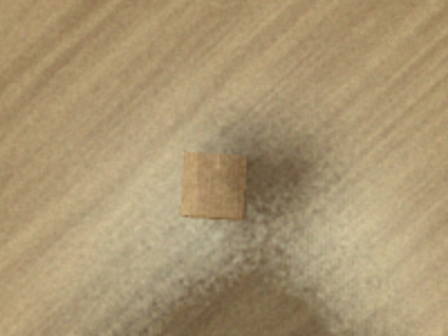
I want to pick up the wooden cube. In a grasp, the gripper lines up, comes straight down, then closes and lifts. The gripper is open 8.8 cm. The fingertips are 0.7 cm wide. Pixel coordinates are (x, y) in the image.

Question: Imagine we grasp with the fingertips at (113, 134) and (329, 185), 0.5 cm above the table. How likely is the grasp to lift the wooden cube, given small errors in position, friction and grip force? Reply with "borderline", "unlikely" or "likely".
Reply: borderline
